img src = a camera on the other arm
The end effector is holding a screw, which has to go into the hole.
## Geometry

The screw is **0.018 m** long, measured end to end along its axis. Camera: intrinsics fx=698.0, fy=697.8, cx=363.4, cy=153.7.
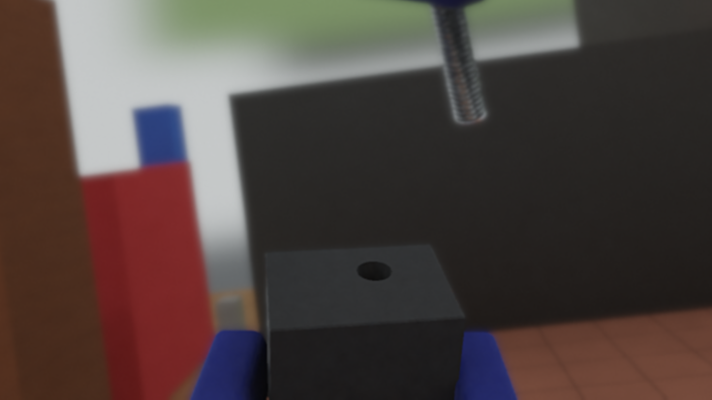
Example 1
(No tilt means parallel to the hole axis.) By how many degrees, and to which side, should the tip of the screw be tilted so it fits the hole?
16° to the left
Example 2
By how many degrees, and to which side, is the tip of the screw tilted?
16° to the right
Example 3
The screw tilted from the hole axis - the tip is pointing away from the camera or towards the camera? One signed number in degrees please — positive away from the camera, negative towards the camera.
+9
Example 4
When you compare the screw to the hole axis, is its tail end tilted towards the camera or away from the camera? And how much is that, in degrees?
9 degrees towards
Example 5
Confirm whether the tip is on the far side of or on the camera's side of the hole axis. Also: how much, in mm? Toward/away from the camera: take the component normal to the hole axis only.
15.2 mm to the camera's side
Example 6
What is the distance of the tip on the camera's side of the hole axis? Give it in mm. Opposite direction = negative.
+15.2
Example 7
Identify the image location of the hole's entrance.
(374, 270)
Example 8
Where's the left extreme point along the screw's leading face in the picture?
(454, 120)
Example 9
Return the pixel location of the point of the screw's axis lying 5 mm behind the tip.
(460, 67)
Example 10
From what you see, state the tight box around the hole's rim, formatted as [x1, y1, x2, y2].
[356, 261, 392, 280]
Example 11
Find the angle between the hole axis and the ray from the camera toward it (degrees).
58
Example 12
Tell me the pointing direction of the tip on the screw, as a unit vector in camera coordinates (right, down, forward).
[0.26, 0.84, 0.48]
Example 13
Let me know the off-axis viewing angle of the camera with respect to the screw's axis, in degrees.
62
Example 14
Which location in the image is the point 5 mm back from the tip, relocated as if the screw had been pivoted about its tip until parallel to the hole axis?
(476, 63)
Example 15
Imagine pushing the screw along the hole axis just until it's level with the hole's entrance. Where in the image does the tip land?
(445, 356)
